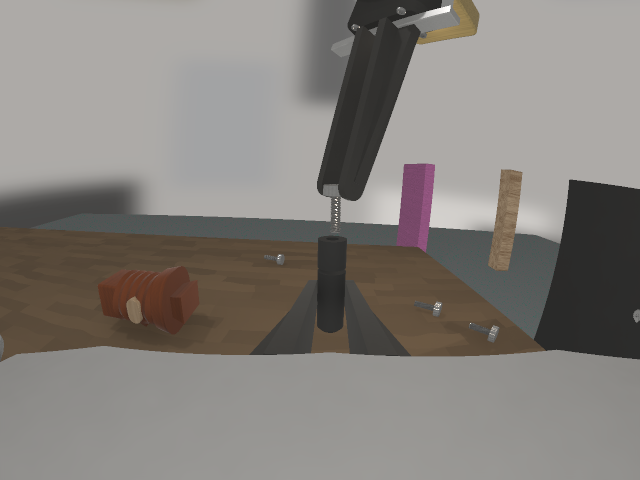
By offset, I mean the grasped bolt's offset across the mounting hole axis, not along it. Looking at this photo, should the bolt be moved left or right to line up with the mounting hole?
It should be moved left.
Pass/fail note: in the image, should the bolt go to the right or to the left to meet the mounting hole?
To the left
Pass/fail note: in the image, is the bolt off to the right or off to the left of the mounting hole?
Off to the right
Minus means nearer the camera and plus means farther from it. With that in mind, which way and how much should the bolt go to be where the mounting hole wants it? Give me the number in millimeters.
-8 mm
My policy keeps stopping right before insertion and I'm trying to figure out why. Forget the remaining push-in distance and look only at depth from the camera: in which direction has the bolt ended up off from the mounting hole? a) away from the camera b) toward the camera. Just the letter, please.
a
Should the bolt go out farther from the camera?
No
